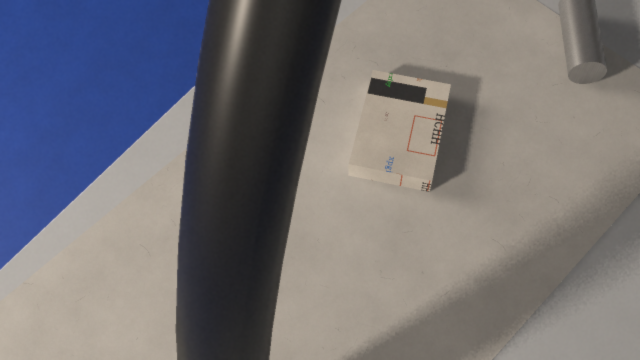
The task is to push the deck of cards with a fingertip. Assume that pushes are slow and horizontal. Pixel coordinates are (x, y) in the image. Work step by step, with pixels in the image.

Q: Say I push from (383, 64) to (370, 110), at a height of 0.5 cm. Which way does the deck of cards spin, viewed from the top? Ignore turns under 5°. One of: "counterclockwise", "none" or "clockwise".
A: Center of mass: (400, 129)
Looking along the push, its line passes 3.0 cm right of the center of mass.
Pushing on the right turns it counterclockwise.
Answer: counterclockwise
